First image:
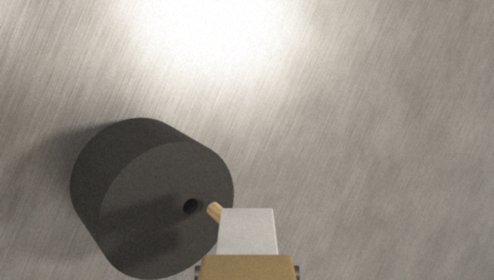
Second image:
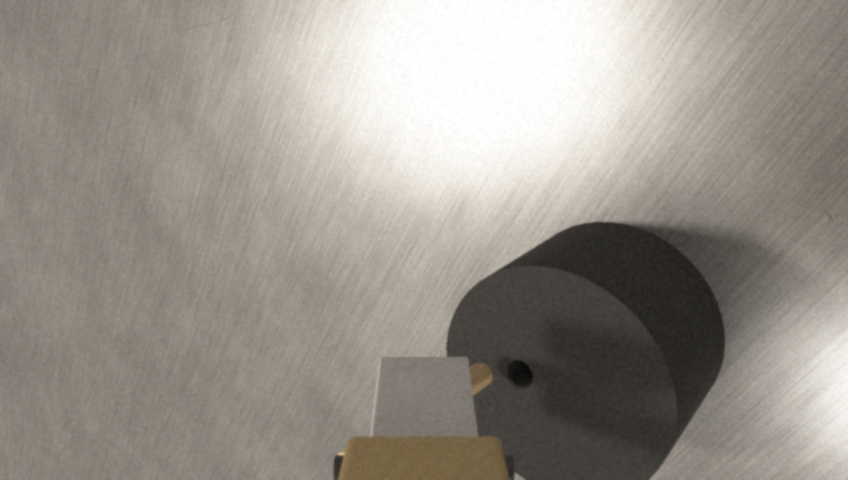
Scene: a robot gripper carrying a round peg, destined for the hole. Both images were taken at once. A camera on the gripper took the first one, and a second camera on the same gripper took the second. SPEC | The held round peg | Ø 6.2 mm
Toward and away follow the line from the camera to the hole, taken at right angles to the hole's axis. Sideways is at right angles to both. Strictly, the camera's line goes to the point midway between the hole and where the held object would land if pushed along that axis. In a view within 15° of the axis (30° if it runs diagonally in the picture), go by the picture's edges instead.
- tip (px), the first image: (212, 208)
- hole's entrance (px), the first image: (191, 206)
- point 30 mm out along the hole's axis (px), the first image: (228, 238)
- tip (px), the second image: (482, 374)
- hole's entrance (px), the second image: (519, 374)
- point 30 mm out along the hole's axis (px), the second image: (455, 429)
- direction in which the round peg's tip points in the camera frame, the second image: [0.58, -0.21, 0.79]
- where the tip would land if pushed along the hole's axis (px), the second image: (494, 364)
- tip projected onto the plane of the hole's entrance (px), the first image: (205, 202)
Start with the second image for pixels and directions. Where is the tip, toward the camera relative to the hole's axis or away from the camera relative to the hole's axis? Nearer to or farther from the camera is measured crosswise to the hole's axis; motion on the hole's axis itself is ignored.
away
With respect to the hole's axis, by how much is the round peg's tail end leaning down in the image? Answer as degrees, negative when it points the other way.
-3
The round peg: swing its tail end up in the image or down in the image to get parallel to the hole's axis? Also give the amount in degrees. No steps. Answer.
down, 3°
